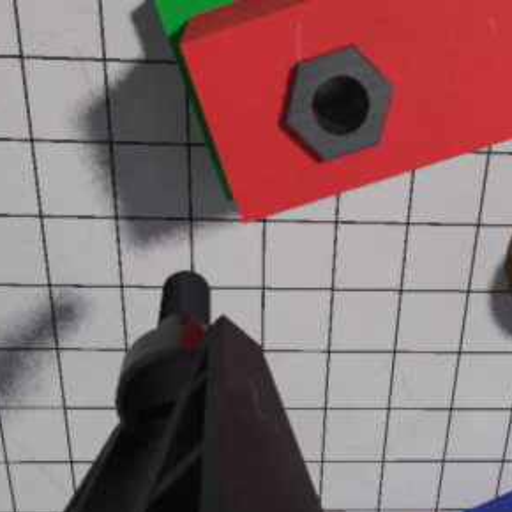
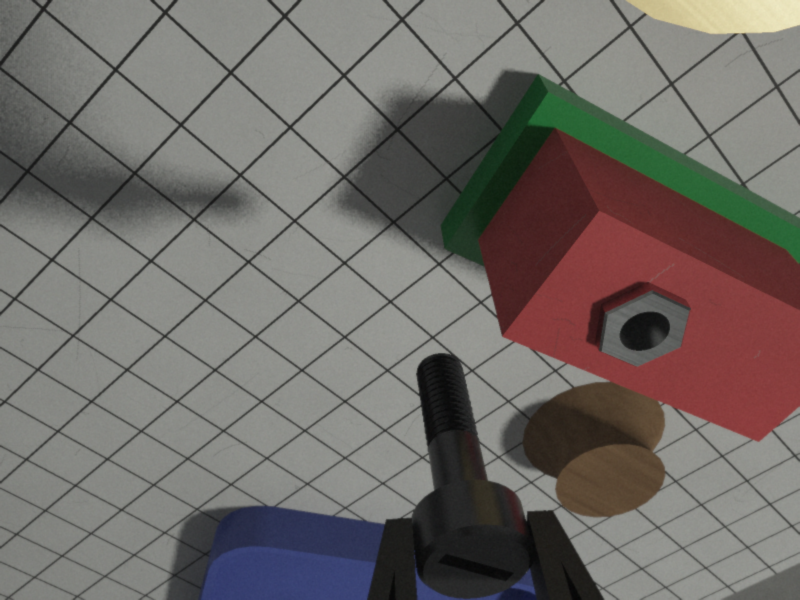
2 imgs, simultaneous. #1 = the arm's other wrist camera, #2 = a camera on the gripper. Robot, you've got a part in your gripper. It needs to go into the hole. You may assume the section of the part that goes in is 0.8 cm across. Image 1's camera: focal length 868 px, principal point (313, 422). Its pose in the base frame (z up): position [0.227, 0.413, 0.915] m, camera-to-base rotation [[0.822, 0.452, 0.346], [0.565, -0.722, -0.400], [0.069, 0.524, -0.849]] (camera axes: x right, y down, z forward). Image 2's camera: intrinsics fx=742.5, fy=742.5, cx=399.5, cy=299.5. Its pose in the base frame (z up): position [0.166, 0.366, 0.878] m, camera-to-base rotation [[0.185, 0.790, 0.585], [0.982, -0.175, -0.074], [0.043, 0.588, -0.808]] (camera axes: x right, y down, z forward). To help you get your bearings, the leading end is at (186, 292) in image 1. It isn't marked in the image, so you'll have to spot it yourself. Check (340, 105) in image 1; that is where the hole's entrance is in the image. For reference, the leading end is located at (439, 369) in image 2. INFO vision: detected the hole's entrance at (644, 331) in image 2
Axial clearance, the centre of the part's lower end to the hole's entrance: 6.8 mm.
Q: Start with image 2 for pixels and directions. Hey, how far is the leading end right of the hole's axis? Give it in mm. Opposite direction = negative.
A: -35.1
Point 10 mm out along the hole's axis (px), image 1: (347, 121)
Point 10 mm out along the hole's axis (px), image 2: (663, 369)
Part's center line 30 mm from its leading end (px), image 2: (466, 516)
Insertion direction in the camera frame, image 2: [-0.04, -0.59, 0.81]
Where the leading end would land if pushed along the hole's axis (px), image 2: (435, 344)
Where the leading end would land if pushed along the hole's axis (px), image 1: (189, 276)
